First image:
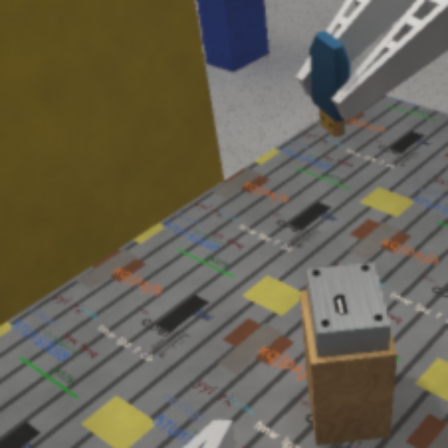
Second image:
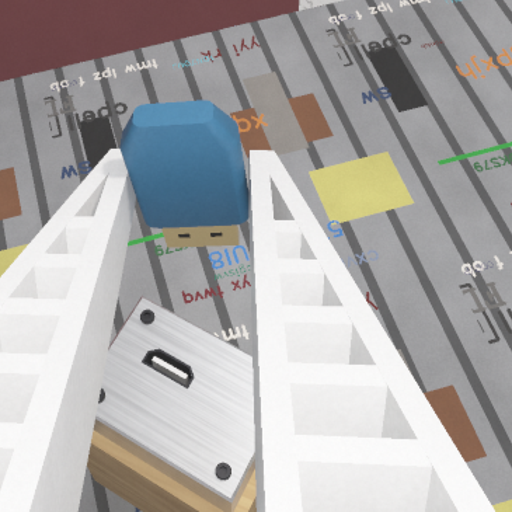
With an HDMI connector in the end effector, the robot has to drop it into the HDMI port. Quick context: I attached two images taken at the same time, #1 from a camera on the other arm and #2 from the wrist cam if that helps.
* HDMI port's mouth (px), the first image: (340, 304)
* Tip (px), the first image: (330, 128)
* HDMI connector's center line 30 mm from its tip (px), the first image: (329, 57)
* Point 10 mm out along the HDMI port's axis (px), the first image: (340, 289)
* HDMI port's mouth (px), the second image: (169, 366)
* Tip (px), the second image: (203, 237)
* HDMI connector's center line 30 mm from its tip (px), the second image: (179, 140)
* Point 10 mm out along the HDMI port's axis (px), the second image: (167, 354)
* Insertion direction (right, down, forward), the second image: [0.06, 0.58, 0.81]
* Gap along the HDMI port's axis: 86.7 mm
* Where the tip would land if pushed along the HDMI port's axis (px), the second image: (209, 382)
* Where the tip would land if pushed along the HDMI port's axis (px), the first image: (334, 289)
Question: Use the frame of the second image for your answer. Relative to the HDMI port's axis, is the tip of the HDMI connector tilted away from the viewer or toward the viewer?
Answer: Toward
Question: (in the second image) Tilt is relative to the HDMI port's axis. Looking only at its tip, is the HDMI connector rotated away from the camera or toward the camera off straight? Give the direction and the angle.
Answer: Toward the camera, 5°
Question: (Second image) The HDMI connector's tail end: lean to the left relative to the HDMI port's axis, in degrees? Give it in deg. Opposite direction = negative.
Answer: 6
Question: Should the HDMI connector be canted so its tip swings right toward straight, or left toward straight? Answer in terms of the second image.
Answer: Left
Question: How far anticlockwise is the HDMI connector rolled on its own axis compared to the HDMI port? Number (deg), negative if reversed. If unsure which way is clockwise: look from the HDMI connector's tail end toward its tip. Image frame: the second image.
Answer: 28
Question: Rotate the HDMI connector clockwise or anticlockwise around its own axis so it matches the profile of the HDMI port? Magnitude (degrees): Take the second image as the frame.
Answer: Clockwise, 28°
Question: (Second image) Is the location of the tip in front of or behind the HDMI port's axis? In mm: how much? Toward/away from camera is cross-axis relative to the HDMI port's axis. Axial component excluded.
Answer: In front, 5.9 mm
